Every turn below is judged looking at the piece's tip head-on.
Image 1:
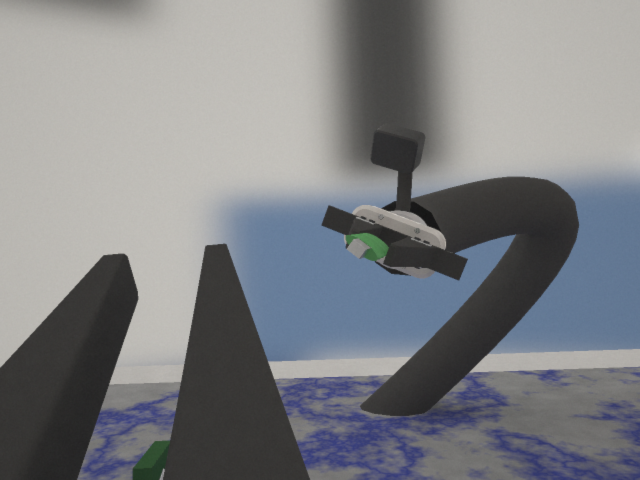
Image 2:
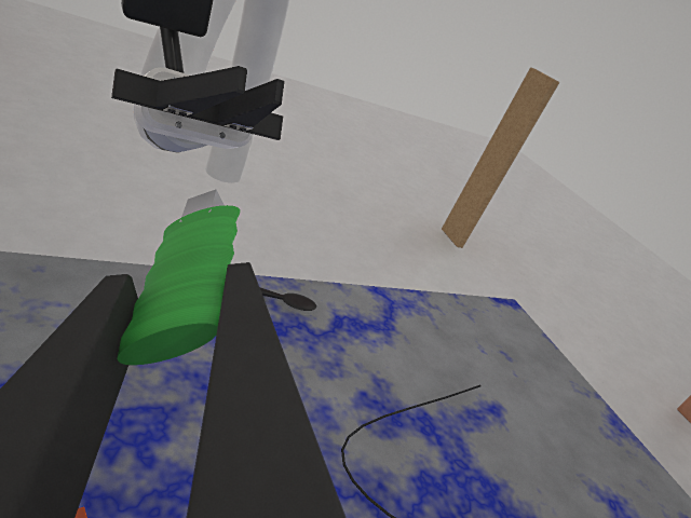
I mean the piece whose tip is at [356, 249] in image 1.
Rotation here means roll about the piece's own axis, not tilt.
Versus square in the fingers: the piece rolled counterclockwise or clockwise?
clockwise
